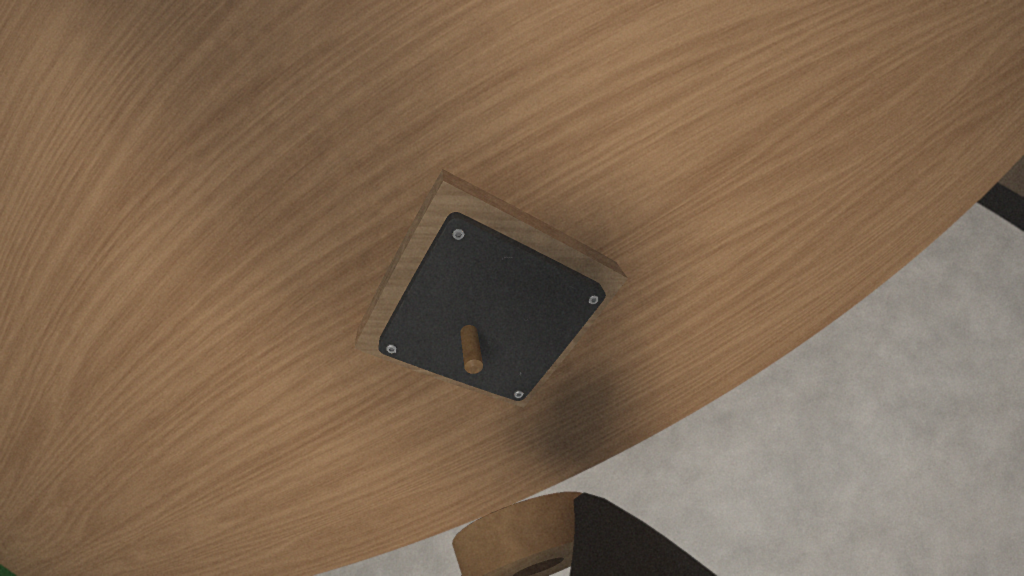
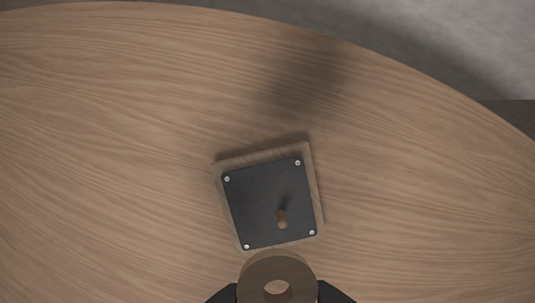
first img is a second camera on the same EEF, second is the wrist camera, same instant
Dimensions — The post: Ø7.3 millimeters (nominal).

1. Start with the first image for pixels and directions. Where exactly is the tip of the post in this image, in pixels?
(474,369)

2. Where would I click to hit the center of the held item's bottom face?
(521,524)

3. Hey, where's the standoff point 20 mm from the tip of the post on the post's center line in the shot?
(479,406)

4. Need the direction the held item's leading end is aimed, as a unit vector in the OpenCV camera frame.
[-0.32, -0.65, 0.68]

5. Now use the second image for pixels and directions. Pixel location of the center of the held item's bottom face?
(276,282)

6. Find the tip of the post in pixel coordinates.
(282,225)

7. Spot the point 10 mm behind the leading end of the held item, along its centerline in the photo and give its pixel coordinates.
(277,290)

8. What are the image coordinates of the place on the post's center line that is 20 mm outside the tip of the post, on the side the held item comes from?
(284,236)

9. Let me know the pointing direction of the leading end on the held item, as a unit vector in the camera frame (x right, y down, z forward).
[-0.03, 0.12, 0.99]

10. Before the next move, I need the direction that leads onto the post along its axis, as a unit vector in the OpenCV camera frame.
[-0.02, -0.14, 0.99]

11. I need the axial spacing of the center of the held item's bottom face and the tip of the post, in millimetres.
73

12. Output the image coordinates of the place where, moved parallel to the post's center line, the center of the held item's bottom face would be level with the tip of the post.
(272,225)

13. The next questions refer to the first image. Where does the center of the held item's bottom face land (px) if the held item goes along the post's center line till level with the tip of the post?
(488,356)

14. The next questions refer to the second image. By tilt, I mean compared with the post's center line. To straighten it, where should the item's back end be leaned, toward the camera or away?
It should be leaned away from the camera.

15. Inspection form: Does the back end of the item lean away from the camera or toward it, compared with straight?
The back end leans 15° toward the camera.

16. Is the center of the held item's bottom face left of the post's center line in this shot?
yes

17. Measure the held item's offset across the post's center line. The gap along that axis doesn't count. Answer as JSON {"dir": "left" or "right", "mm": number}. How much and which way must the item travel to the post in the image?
{"dir": "right", "mm": 8}

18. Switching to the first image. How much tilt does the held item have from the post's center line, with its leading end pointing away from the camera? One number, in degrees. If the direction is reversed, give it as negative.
-12

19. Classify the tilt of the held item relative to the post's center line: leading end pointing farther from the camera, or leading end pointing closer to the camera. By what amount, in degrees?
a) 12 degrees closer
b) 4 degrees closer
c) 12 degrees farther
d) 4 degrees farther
a

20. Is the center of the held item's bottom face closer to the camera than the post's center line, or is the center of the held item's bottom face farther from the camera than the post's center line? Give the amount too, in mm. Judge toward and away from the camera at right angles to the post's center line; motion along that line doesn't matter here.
6 mm closer

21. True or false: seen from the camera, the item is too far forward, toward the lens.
True
